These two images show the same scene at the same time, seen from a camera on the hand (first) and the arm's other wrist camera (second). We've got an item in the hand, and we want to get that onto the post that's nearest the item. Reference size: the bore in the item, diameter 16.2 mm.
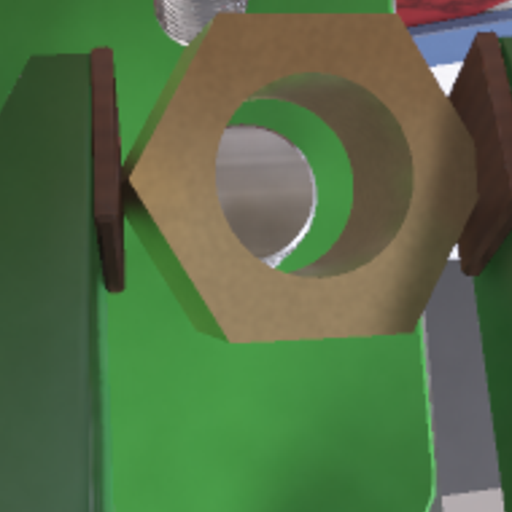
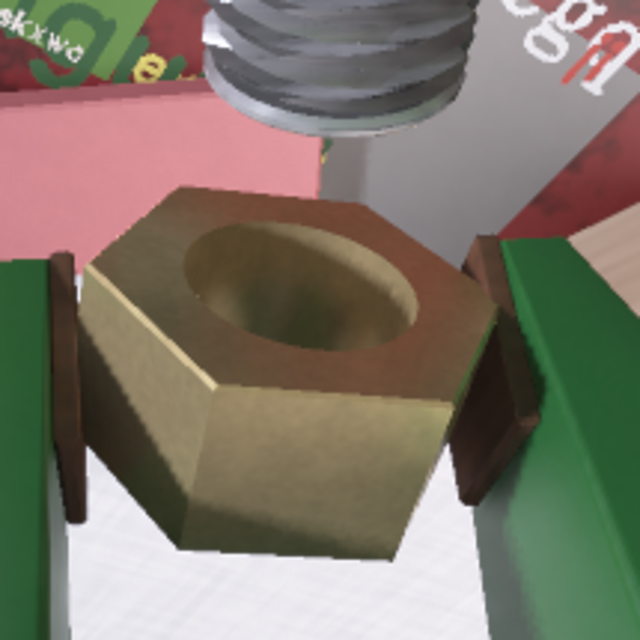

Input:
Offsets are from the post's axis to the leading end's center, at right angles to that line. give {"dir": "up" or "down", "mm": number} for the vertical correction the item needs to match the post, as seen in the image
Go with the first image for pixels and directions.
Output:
{"dir": "up", "mm": 2}
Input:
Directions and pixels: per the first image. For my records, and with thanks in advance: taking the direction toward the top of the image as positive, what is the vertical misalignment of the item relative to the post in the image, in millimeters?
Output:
-2 mm
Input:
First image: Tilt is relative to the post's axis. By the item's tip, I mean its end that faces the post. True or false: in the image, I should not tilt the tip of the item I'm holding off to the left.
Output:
True
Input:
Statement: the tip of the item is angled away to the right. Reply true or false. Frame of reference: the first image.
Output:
false
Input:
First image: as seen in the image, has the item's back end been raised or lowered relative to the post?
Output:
it's been lowered.
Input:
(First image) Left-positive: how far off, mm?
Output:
-1 mm
